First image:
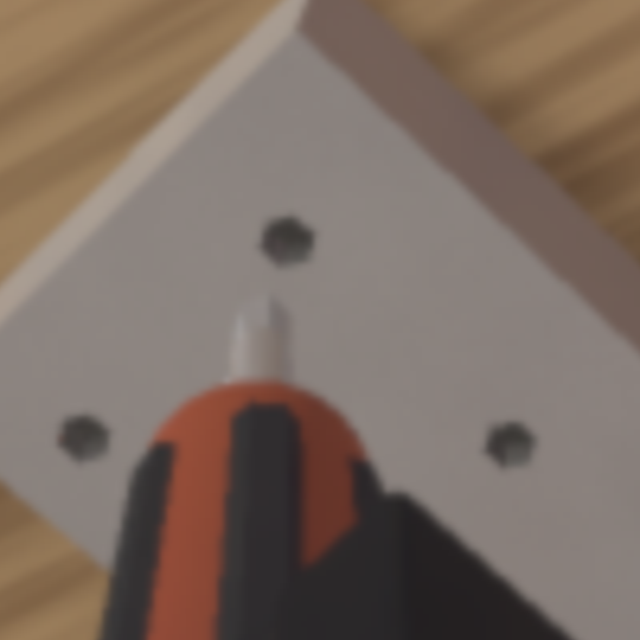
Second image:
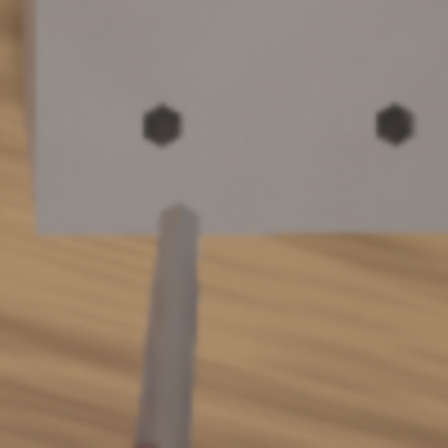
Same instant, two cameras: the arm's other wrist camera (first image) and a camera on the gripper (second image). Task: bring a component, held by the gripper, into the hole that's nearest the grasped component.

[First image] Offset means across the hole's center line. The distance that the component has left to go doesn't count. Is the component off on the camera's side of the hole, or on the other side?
the camera's side
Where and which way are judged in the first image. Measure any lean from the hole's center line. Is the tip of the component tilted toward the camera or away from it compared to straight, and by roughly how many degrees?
Away from the camera, 10°
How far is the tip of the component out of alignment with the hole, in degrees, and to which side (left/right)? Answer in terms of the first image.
4 degrees, left
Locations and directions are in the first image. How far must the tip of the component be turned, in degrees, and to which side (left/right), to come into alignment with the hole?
4 degrees, right
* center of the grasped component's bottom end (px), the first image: (263, 321)
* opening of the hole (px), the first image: (287, 241)
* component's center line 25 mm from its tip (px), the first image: (259, 415)
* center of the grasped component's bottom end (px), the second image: (180, 222)
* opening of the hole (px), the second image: (161, 125)
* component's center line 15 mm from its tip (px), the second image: (172, 318)
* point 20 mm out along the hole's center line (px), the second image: (190, 227)
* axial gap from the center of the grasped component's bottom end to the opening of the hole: 18.6 mm
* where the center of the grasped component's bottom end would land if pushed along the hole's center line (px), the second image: (155, 128)
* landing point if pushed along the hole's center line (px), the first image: (291, 233)
